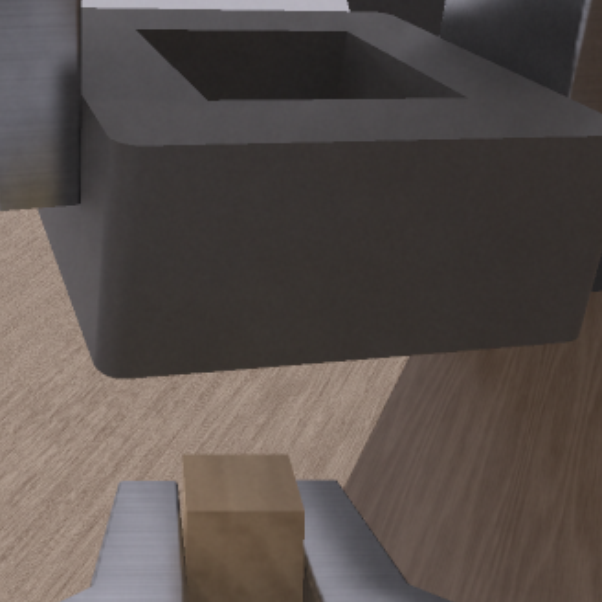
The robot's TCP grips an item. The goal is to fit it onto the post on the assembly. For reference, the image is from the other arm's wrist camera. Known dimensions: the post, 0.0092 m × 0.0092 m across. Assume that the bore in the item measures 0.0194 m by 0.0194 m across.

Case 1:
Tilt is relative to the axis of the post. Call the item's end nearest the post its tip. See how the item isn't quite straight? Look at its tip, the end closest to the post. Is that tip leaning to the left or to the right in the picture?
Left

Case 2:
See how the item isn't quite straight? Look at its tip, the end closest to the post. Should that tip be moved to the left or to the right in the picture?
Right

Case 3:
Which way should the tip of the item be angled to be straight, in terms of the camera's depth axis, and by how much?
Toward the camera, 10°

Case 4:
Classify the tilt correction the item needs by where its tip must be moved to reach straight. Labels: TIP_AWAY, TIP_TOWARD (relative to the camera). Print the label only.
TIP_TOWARD

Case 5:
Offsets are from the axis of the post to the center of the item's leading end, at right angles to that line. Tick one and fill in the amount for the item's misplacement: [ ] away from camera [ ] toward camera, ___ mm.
Away from camera, 5 mm

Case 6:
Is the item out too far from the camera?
Yes

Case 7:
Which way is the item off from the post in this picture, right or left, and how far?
Right, 2 mm

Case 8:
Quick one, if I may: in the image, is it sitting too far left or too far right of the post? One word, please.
right

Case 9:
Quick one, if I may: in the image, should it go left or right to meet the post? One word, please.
left

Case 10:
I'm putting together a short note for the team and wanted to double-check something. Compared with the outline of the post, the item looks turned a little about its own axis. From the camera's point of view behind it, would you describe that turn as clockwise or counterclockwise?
Counterclockwise

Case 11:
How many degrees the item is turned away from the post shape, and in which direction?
15° counterclockwise

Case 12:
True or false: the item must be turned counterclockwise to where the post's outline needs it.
False
